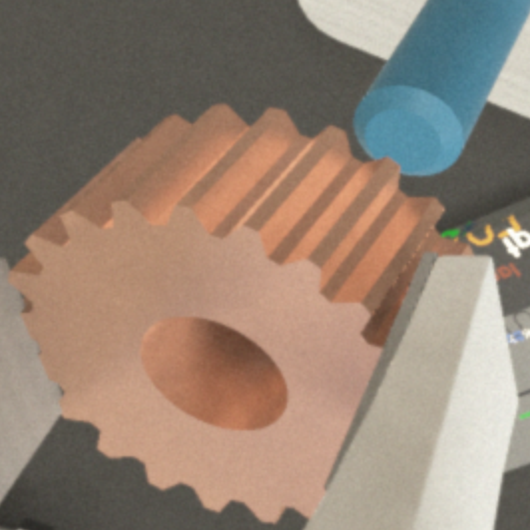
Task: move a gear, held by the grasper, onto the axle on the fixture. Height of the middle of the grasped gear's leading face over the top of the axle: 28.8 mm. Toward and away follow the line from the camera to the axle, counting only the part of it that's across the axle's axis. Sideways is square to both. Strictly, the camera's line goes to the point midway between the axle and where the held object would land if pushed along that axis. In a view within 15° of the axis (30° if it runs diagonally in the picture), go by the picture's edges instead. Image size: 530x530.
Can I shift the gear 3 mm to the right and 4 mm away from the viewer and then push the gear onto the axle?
Not yet. Tilt the gear's rear end 6° to the right and 5° toward the viewer, pivoting on its leading end. Then make that move, and push it straight on.
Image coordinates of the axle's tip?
(403, 141)
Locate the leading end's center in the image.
(298, 268)
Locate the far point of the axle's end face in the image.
(388, 166)
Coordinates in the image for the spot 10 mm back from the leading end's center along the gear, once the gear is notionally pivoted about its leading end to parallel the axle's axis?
(254, 341)
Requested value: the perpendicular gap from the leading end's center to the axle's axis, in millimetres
5 mm
